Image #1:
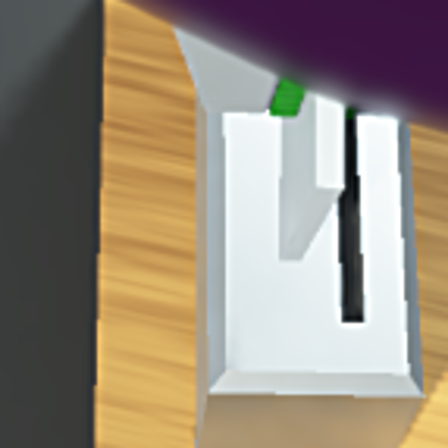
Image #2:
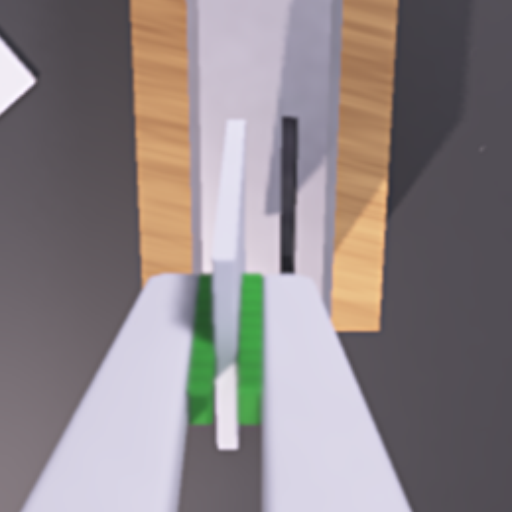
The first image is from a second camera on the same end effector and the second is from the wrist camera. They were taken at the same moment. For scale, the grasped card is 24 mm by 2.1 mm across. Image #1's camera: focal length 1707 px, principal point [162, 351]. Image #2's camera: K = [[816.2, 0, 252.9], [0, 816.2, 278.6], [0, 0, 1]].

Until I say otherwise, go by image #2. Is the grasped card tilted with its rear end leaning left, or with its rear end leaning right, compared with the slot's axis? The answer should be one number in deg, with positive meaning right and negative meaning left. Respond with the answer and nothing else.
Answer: -1
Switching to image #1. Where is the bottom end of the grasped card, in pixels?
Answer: [290, 137]
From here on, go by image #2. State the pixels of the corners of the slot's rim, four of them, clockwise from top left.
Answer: [281, 116], [298, 116], [295, 281], [279, 281]
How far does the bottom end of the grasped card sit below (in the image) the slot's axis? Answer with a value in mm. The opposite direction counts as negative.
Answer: -2.1
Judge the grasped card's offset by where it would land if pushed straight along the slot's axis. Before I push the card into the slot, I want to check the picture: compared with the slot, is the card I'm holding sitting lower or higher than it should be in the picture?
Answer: higher
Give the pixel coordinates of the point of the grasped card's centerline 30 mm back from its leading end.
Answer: [226, 349]
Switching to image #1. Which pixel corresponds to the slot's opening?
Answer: [349, 211]
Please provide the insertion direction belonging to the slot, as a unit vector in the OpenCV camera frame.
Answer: [-0.04, 0.37, 0.93]
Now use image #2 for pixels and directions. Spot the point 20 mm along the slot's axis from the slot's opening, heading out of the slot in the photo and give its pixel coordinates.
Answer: [294, 239]
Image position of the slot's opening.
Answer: [288, 201]
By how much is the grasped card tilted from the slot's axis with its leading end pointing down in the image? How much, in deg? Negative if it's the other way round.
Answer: -15
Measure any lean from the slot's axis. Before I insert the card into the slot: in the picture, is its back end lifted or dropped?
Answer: Dropped
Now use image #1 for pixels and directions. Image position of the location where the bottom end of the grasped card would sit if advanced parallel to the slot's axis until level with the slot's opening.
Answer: [278, 192]
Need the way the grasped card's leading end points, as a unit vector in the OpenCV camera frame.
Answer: [-0.02, 0.13, 0.99]
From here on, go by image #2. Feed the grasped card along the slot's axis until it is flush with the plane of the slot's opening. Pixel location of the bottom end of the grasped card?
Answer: [239, 187]
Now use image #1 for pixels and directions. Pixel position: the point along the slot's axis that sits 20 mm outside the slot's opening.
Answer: [379, 112]
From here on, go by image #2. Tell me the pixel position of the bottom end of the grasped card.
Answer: [237, 206]
